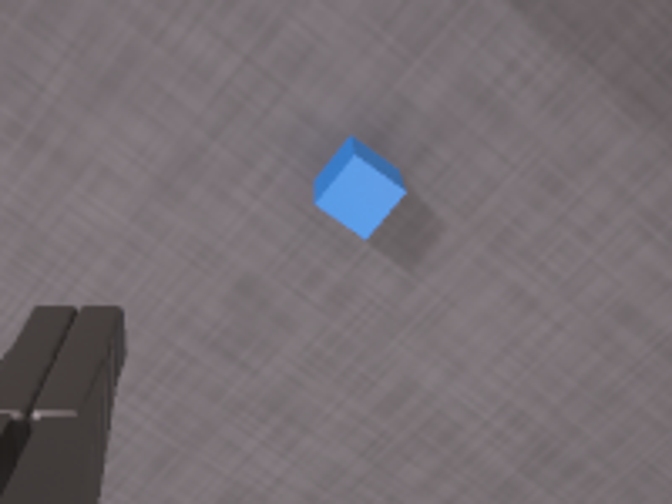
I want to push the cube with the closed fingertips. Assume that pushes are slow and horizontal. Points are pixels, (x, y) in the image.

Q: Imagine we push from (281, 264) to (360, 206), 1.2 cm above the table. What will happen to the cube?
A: It slides, and turns counterclockwise by about 35° (seen from above).

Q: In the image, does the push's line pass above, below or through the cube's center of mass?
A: Below it

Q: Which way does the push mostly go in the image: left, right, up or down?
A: right
